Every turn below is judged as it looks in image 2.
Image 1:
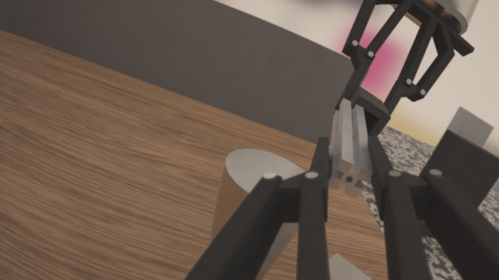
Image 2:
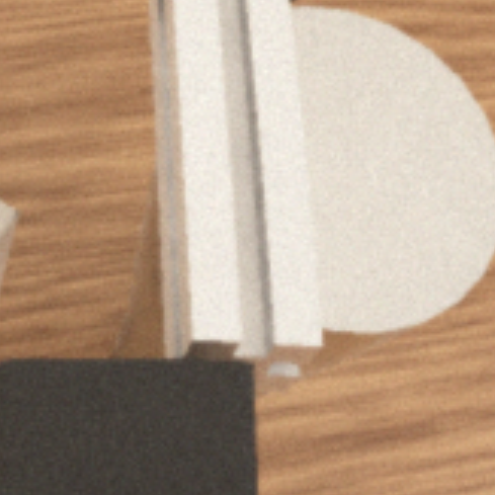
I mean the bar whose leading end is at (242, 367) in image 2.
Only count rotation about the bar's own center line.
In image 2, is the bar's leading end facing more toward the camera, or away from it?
Toward
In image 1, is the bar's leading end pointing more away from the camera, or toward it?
Away
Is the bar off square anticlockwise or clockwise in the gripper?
Anticlockwise
